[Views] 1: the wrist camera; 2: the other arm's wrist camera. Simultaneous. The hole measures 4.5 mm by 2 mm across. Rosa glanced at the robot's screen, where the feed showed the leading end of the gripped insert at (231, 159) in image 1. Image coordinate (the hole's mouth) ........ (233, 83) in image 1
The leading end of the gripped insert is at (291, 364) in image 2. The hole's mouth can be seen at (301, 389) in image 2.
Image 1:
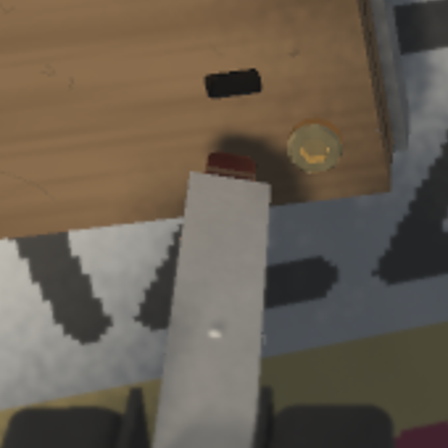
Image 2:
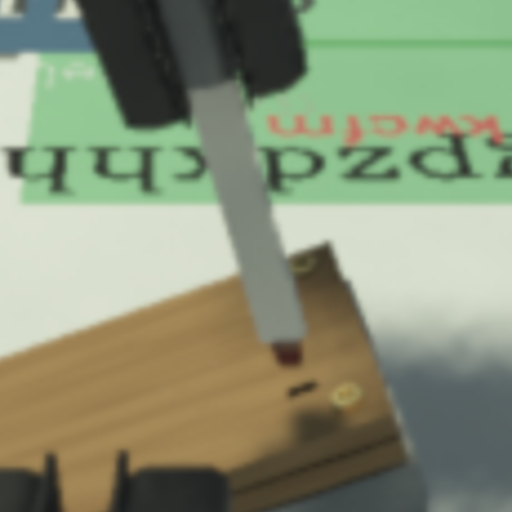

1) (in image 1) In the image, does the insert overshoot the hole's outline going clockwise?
Yes.

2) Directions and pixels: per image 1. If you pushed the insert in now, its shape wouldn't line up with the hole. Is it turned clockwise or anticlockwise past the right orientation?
It's turned clockwise past it.

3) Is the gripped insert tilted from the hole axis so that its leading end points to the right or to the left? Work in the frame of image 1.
left

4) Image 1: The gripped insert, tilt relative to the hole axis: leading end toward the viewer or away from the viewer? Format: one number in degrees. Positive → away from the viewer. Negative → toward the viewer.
2

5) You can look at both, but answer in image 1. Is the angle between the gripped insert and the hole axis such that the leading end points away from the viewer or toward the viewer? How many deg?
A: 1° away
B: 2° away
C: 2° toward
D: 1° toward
B

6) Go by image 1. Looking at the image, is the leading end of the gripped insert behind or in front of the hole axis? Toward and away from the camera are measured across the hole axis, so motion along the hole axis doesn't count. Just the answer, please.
behind

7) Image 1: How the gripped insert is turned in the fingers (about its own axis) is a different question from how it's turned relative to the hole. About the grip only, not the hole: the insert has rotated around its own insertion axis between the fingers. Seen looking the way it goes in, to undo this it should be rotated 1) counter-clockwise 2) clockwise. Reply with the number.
1

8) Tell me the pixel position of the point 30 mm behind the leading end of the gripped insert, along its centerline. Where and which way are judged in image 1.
(211, 367)

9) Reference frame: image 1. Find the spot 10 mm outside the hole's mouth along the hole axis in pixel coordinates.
(220, 143)

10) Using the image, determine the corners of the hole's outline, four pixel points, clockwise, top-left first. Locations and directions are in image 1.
(203, 76), (257, 69), (262, 91), (209, 98)

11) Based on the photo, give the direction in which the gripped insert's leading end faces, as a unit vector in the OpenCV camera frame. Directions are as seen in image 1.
[-0.02, -0.62, 0.79]

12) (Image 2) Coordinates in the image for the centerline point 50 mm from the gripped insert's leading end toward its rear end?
(196, 34)

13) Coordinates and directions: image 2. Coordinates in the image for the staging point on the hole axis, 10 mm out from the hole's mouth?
(282, 336)

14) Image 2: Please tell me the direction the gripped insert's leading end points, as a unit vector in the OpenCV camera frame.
[0.25, 0.70, 0.67]

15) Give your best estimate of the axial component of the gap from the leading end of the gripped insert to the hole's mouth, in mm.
7 mm

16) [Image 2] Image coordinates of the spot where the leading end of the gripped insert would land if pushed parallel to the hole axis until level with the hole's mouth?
(305, 401)

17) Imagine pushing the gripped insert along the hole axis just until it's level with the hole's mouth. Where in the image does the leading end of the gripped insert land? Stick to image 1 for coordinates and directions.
(239, 117)

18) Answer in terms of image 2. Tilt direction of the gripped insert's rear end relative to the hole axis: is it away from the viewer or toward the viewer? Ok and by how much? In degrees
away, 1°
